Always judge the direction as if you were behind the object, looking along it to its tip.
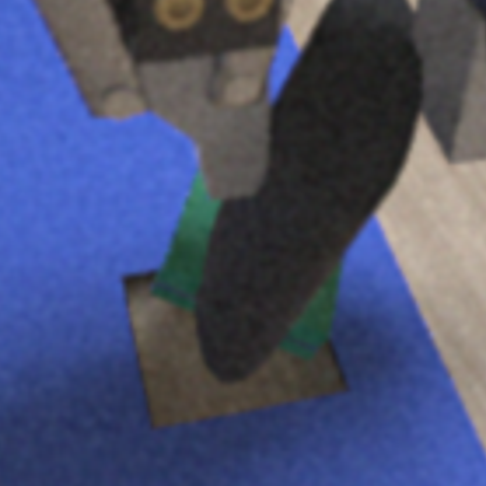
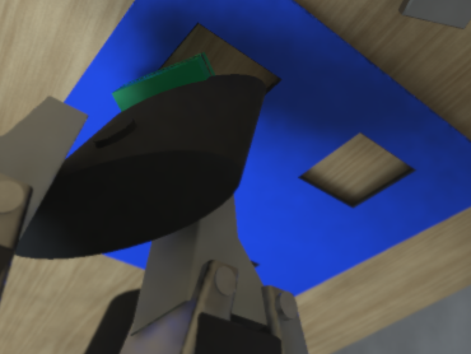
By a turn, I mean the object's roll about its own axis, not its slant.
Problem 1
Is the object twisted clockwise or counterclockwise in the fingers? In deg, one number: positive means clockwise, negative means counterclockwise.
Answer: 27.1

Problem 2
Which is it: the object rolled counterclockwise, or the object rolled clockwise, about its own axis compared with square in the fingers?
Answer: Clockwise
